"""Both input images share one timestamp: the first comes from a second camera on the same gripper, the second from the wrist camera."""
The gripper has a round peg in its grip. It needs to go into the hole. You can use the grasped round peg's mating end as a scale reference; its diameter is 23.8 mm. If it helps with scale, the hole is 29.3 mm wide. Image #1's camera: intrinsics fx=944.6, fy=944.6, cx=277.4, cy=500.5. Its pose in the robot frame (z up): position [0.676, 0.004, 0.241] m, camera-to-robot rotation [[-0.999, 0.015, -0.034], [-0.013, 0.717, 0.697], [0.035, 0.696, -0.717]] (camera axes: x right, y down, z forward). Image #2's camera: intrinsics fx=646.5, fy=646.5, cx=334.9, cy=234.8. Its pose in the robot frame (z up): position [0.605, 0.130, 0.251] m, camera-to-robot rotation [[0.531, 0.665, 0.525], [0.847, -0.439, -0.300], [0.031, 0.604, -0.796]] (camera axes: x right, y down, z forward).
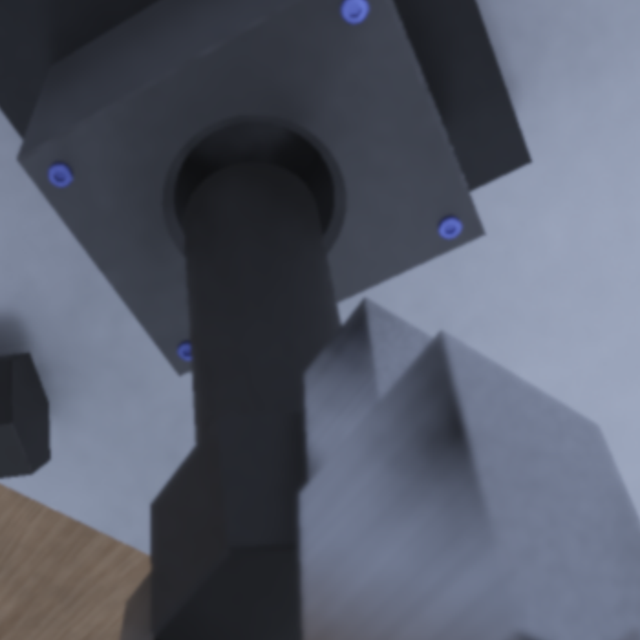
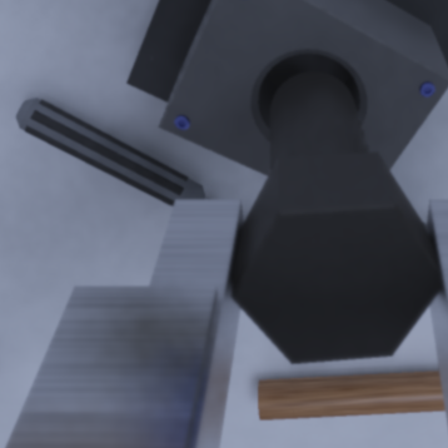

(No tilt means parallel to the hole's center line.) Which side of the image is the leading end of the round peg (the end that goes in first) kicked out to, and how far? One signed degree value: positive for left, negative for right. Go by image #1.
3°
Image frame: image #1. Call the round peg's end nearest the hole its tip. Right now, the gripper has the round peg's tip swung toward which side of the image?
Left
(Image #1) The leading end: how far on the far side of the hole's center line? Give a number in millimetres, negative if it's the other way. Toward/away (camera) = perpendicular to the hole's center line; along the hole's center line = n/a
1
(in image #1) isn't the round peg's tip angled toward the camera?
yes
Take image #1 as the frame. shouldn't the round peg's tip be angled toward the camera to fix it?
no
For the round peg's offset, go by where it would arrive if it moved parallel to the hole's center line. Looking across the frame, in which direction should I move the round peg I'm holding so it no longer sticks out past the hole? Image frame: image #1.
To the right.
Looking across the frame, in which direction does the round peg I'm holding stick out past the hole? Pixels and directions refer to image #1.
To the left.
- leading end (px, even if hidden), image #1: (250, 217)
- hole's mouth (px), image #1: (254, 206)
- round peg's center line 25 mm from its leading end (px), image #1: (262, 305)
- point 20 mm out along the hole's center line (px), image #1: (257, 264)
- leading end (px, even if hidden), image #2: (312, 111)
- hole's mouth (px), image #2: (309, 105)
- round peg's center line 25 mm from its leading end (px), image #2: (318, 146)
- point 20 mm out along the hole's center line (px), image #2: (309, 139)
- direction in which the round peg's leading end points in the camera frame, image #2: [-0.08, -0.52, 0.85]
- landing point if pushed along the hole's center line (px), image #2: (312, 106)
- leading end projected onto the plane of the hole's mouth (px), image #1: (250, 210)
